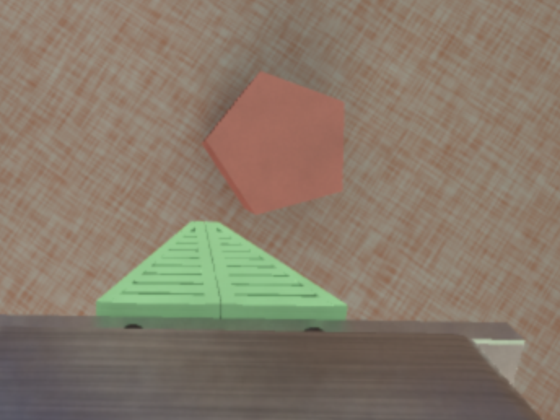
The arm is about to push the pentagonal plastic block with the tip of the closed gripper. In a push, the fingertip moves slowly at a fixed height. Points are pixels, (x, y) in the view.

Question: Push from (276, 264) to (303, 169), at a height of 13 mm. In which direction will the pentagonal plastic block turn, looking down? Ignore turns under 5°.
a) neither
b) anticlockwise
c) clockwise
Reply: b
